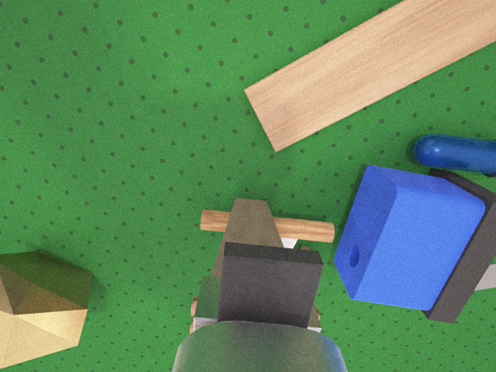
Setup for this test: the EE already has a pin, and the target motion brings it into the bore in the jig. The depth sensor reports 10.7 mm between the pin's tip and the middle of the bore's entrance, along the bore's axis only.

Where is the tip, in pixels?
[331, 232]

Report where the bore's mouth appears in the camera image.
[353, 255]

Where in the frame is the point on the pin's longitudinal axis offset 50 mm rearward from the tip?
[246, 223]

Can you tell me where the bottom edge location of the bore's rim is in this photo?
[352, 267]

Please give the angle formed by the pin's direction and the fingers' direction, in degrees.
90 degrees

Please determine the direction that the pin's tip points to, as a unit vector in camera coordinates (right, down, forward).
[0.99, 0.11, 0.04]

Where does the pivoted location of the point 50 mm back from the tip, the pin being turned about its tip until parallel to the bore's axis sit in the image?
[247, 218]

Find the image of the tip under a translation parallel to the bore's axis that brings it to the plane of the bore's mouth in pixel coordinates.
[348, 235]

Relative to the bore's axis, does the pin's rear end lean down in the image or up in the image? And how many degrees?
Down, 3 degrees

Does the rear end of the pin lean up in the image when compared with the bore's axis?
No

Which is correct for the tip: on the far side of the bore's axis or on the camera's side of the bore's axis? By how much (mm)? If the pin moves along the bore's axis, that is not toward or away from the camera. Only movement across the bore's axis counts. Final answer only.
Far side, 9.4 mm

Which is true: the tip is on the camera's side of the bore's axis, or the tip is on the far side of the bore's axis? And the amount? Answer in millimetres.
Far side, 9.4 mm

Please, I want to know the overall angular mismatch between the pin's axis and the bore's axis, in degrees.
4 degrees
